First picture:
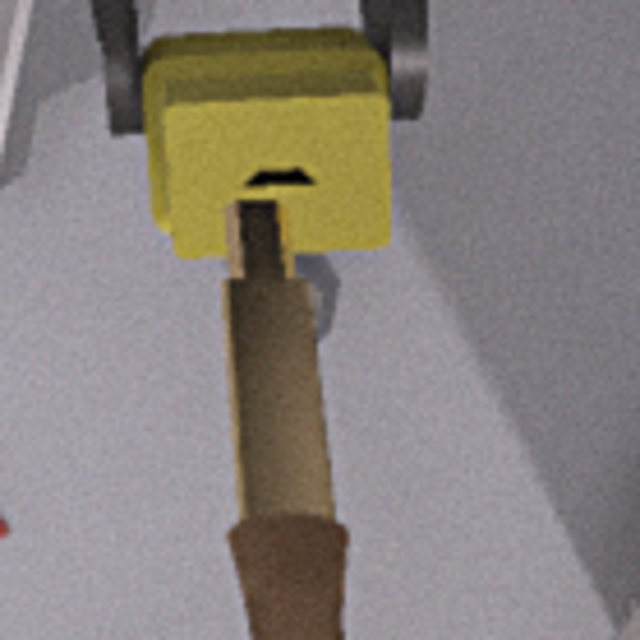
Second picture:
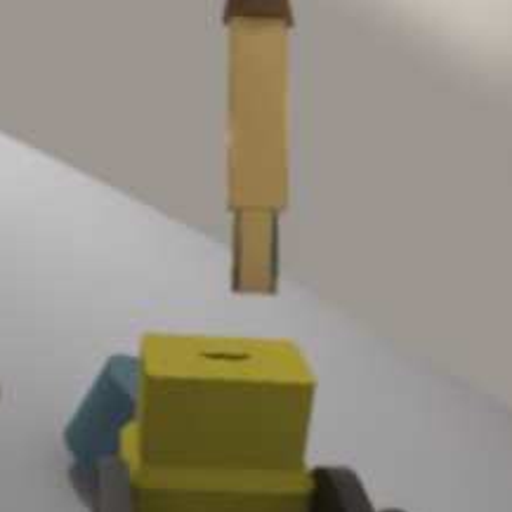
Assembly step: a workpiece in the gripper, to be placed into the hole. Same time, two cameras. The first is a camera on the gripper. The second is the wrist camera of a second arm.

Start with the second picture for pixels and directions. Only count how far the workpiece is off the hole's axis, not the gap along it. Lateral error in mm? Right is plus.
2.2 mm

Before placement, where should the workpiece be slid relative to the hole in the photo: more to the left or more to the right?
It should be slid more to the left.

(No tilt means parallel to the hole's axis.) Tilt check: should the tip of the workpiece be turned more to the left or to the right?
left

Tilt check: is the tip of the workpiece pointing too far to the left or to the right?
right

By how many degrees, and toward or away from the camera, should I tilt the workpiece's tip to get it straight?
28 degrees, away from the camera.
